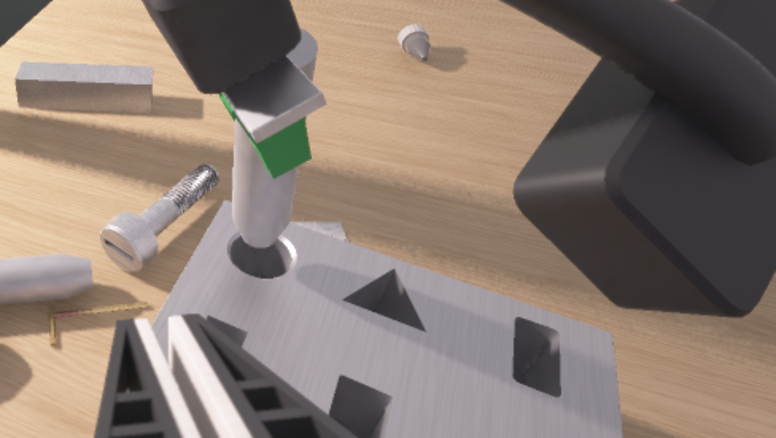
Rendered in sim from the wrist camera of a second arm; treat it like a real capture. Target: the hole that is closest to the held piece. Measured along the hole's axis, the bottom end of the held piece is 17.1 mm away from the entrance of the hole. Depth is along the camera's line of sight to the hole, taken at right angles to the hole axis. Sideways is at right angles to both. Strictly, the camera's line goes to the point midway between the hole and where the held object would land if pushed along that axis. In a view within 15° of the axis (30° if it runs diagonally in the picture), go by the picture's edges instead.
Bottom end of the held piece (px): [259, 233]
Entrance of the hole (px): [261, 252]
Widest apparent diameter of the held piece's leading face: 36 px
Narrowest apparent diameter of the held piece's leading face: 29 px
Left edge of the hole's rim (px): [231, 244]
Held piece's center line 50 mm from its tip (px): [264, 172]
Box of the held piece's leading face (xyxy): [240, 218, 277, 248]
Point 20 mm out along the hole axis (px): [267, 227]
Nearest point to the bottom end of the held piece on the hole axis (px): [266, 231]
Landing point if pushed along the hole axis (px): [254, 254]
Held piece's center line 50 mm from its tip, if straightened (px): [274, 161]

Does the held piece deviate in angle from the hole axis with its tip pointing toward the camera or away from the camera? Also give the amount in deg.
Away, 10°

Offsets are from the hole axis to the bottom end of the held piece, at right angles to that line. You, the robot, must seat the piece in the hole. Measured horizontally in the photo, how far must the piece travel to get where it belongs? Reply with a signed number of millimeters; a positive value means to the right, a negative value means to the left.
+3 mm

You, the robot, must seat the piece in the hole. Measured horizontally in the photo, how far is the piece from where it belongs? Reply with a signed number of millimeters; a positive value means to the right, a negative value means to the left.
-3 mm

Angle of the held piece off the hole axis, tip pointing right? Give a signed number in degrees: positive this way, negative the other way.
4

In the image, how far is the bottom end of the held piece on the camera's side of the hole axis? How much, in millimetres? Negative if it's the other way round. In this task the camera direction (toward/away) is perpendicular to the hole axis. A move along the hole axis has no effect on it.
3
